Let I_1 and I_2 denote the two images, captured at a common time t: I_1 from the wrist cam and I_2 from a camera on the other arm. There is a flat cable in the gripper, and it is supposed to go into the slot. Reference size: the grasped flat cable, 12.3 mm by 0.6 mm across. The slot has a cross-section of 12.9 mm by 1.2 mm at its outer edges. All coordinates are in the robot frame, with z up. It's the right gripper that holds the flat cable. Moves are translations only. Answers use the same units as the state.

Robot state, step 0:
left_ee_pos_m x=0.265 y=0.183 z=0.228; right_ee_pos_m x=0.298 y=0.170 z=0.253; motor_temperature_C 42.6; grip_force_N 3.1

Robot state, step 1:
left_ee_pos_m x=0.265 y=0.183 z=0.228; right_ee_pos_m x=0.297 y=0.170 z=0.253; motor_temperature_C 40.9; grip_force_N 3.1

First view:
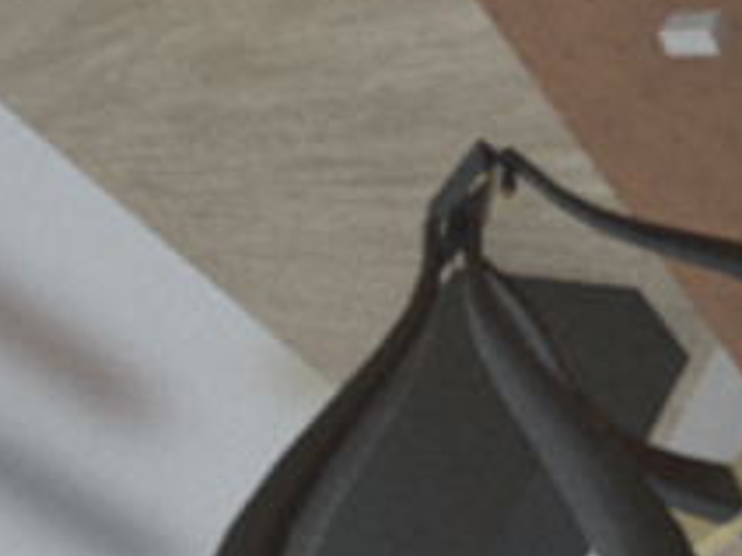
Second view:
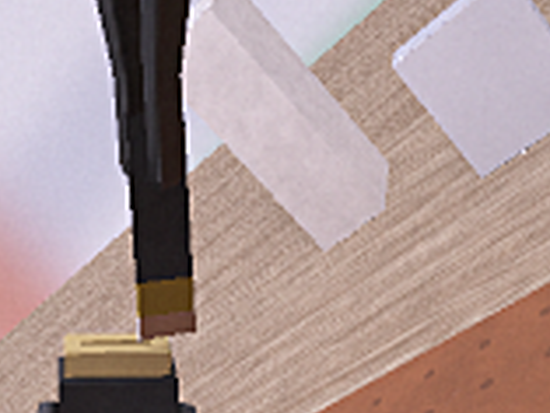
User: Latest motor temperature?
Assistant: 40.9 C

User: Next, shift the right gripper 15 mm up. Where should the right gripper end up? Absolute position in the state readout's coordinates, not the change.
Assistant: x=0.297 y=0.170 z=0.268
